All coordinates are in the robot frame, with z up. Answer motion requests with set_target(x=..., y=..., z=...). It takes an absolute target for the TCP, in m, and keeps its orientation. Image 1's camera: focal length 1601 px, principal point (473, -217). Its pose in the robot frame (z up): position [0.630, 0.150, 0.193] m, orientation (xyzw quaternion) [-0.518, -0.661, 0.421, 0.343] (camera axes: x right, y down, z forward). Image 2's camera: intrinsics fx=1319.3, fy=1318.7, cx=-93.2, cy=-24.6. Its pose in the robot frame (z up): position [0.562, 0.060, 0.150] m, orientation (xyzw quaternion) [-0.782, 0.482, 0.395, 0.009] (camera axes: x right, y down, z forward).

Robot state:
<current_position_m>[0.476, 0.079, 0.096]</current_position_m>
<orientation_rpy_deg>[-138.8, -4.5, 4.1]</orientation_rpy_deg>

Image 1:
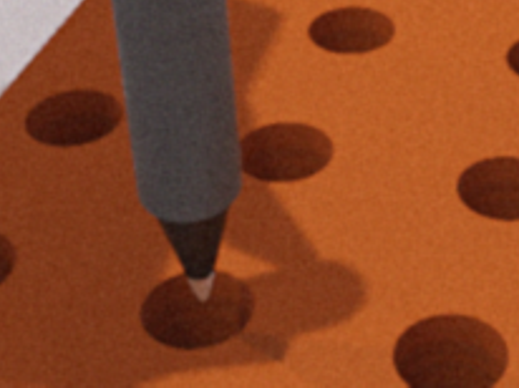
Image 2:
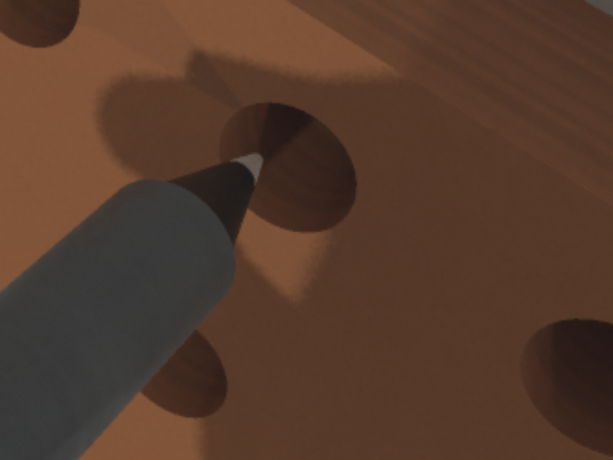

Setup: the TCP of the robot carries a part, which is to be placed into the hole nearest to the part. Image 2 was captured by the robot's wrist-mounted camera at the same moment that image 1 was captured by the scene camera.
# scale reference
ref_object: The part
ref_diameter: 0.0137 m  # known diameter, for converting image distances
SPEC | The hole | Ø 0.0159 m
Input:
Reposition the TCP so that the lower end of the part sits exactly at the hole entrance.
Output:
set_target(x=0.473, y=0.077, z=0.091)
